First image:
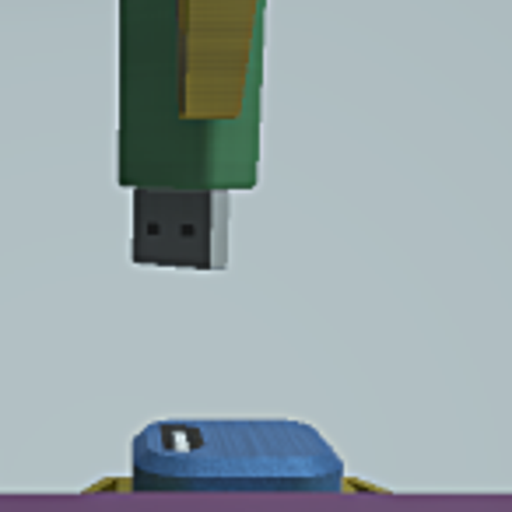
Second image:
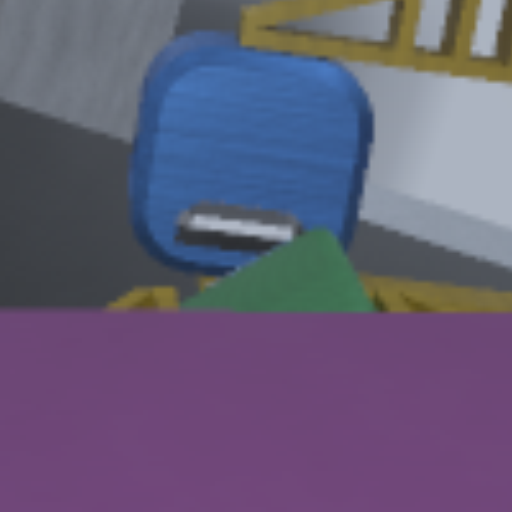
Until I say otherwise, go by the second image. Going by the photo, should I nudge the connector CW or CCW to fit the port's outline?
Nudge it 39° CW.
